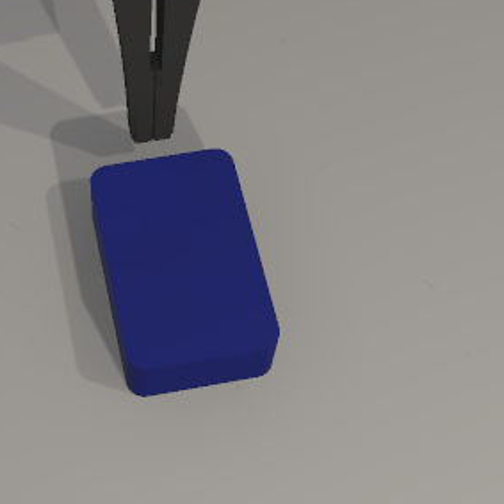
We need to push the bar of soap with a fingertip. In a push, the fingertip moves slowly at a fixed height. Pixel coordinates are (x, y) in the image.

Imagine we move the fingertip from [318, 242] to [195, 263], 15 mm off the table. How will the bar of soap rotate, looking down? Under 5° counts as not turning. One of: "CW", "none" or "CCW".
none

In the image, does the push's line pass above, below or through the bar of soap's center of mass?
Through it

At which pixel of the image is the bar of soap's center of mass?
[180, 269]

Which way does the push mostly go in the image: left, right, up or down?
left
